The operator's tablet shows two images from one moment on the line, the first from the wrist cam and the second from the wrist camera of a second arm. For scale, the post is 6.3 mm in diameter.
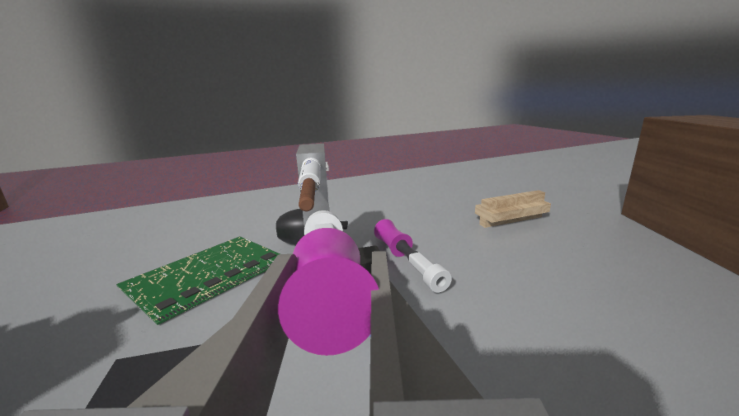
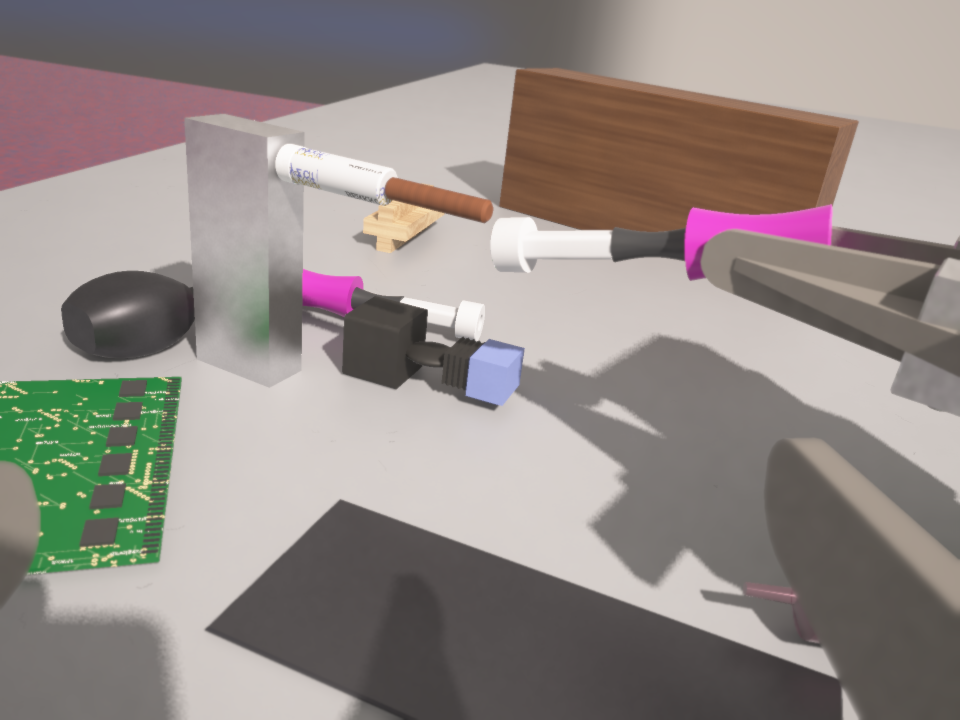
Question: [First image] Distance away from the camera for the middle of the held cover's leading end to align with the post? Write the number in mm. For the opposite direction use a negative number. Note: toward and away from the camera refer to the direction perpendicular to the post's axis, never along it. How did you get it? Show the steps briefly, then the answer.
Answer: The first image: leading end at (323, 228), post at (306, 205)
The second image: leading end at (501, 245), post at (489, 212)
Let g be the gap along the axis, d the offset away from the first image's camera, and s the offset to the right in the first image
s ≈ 7.5 mm
In the first image it looks 8.5 mm out along the axis: 0.33 g + 0.94 d - 0.07 s = 8.5
In the second image it looks 5.2 mm out along the axis: 0.91 g + 0.06 d + 0.41 s = 5.2
Solving: g = 1.7 mm, d = 9.0 mm
So: -9.0
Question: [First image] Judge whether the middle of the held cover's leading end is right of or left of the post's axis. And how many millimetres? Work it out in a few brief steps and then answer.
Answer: Leading end at (323, 228), post at (306, 205)
Gap along the axis ≈ 1.8 mm
Pushed straight on, it lands at (323, 226)
Its miss has a component of 18.4 px right
Scale that way ≈ 2.46 px/mm
Offset = 18.4 / 2.46 = 7.5 mm
So: Right, 7.5 mm
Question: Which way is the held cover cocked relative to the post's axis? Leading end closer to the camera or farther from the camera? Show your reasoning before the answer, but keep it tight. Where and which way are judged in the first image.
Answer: If it were straight, the held cover would be seen about 23° from end-on
It's seen about 10° from end-on
Its back end leans 23 - 10 = 13° closer to the camera, so its leading end points farther from the camera
So: Farther
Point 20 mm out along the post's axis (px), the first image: (303, 223)
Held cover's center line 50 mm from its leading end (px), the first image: (326, 259)
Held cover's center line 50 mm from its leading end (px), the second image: (683, 244)
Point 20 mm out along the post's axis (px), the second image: (558, 229)
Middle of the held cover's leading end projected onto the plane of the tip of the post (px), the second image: (495, 243)
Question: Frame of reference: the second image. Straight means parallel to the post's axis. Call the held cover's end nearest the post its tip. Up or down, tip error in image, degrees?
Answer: Down 13°
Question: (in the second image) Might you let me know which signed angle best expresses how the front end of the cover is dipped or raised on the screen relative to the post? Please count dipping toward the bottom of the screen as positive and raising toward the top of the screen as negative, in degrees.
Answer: +13°
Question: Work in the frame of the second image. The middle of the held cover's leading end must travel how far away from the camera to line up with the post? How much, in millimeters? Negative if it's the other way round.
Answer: -8.8
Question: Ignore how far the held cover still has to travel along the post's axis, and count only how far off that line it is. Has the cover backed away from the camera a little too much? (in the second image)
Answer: Yes
